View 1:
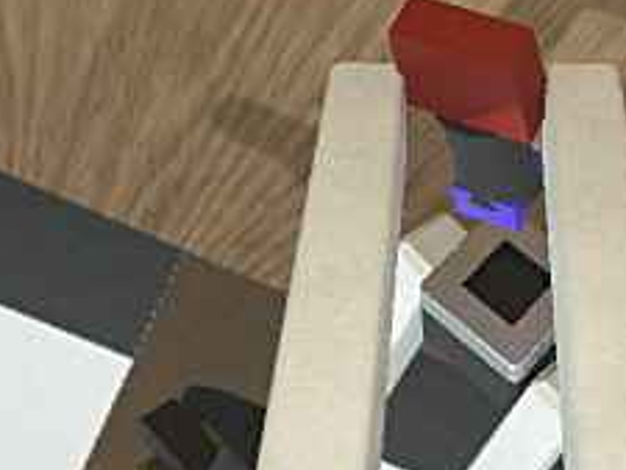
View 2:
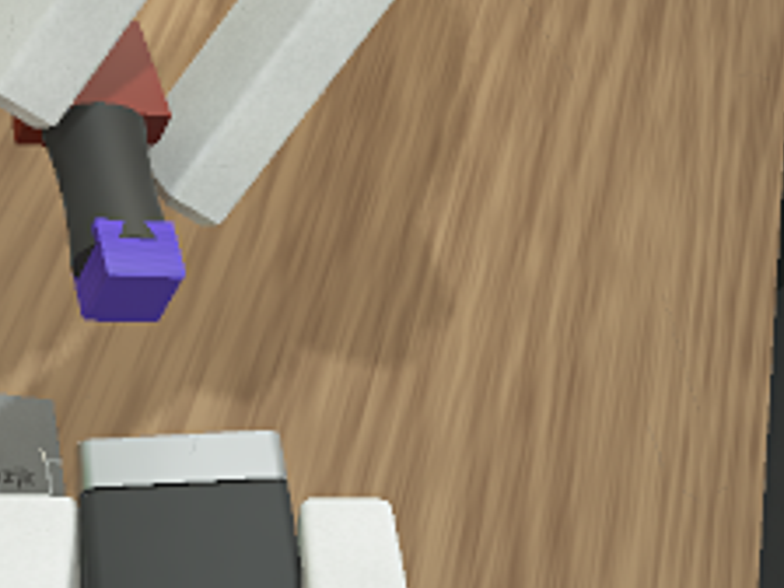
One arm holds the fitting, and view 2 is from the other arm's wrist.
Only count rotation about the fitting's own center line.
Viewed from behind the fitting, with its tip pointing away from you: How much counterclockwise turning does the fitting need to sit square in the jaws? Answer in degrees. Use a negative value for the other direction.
25
